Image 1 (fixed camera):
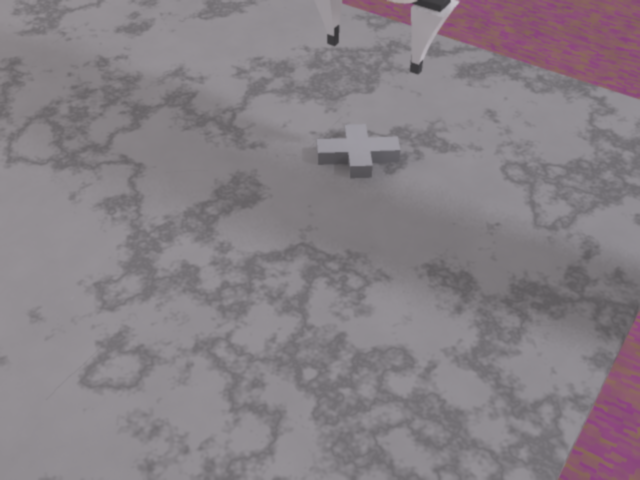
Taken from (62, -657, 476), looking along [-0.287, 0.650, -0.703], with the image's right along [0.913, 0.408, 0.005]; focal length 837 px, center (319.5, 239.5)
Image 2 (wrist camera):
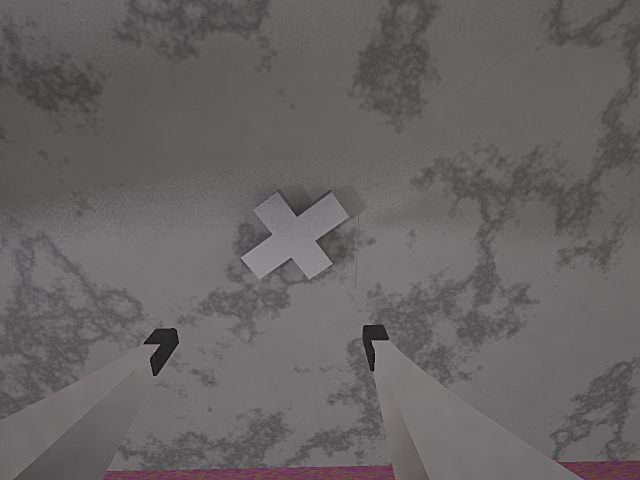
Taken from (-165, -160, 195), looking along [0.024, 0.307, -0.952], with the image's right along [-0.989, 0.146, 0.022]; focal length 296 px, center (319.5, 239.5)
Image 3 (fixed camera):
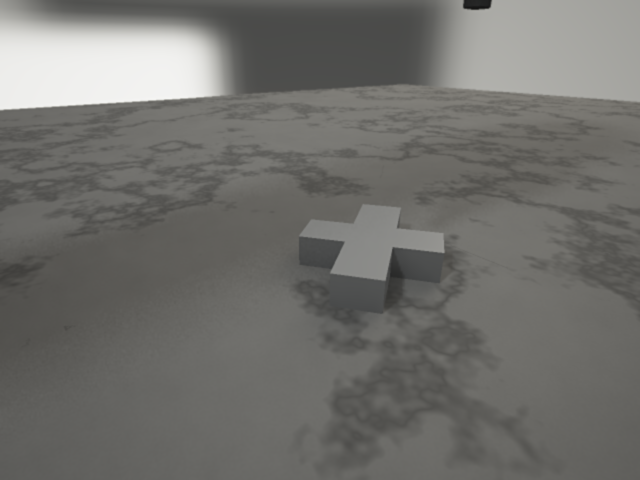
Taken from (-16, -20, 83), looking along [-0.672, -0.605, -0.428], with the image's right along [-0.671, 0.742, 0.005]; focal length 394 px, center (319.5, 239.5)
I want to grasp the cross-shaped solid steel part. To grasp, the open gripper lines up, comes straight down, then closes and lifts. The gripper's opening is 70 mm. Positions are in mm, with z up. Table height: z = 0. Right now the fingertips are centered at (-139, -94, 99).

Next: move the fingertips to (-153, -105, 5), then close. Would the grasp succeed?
Yes.
